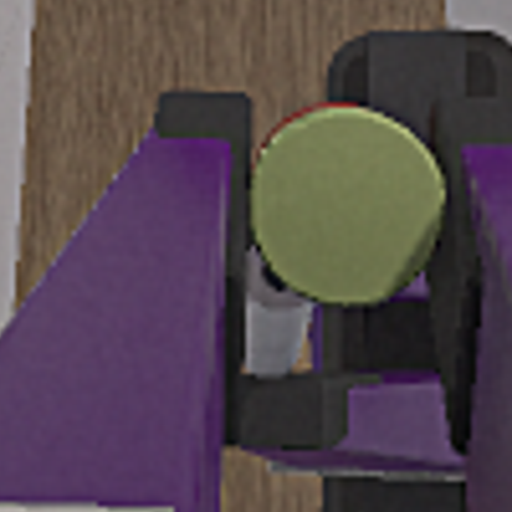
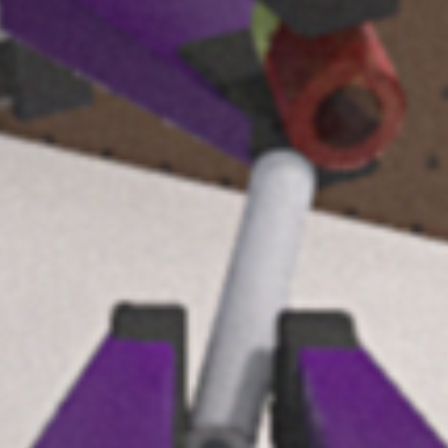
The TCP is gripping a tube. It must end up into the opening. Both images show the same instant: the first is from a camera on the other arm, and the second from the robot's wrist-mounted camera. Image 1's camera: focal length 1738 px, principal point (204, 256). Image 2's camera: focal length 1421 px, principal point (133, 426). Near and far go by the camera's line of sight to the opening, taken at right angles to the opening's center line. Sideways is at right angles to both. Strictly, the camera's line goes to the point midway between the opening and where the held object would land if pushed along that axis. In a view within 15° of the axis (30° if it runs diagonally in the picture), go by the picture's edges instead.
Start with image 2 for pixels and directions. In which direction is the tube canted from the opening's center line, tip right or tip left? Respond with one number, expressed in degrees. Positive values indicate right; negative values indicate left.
17
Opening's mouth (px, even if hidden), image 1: (333, 184)
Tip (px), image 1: (281, 271)
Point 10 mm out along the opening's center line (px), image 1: (330, 177)
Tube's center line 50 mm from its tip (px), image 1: (269, 344)
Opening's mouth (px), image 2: (347, 118)
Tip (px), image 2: (283, 178)
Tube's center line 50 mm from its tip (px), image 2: (222, 431)
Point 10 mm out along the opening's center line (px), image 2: (364, 157)
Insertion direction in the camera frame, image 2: [-0.10, -0.66, 0.74]
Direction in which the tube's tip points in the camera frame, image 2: [0.21, -0.66, 0.72]
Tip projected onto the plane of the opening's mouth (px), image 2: (274, 153)
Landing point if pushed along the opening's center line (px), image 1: (281, 279)
